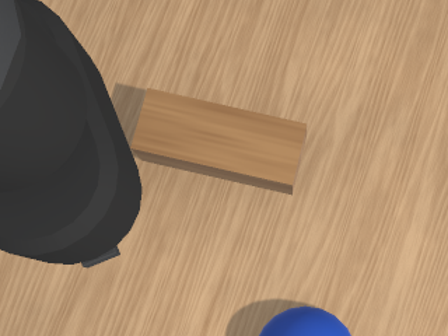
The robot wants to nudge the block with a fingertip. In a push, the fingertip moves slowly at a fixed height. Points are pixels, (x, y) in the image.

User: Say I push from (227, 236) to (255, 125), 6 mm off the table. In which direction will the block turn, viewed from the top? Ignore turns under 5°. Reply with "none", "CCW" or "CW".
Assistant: CCW

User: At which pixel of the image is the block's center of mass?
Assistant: (222, 142)

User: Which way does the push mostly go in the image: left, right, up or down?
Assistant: up
